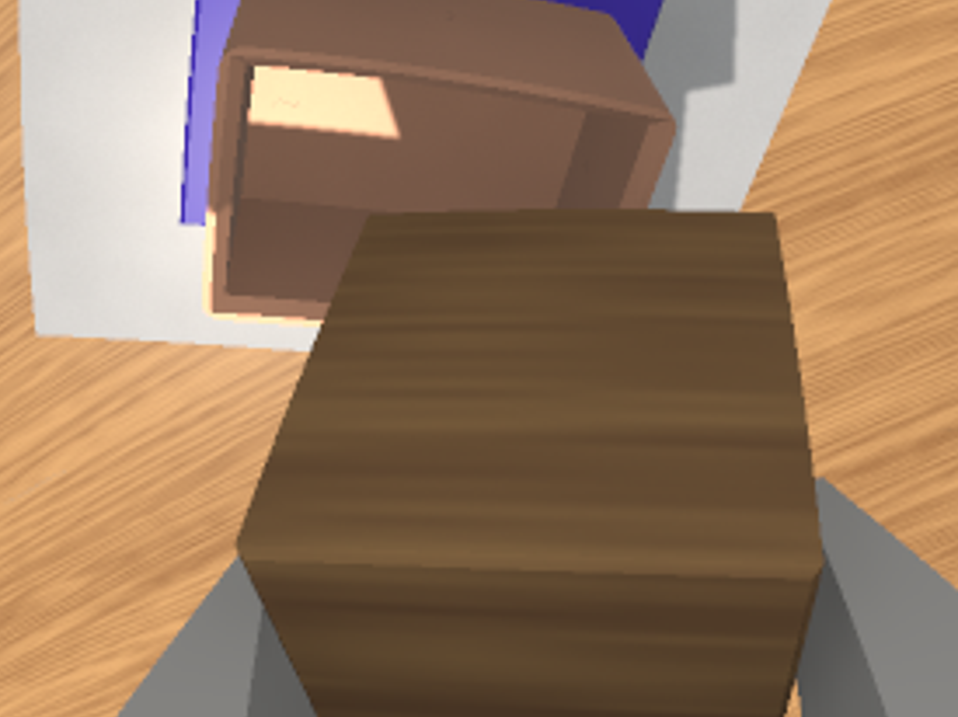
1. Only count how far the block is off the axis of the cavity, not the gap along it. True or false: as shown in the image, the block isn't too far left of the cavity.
True
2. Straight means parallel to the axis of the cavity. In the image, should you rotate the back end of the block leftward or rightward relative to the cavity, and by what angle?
Rightward, 13.7°
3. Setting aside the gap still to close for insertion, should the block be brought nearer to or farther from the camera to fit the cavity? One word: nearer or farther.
nearer
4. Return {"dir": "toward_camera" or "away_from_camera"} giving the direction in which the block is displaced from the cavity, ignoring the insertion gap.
{"dir": "away_from_camera"}
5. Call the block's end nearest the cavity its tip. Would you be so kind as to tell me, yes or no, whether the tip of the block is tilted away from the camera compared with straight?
Yes
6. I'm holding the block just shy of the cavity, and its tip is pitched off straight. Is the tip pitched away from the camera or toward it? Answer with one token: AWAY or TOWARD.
AWAY
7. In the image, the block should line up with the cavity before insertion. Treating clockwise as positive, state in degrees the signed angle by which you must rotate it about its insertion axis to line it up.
+19.1°
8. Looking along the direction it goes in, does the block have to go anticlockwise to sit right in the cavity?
No
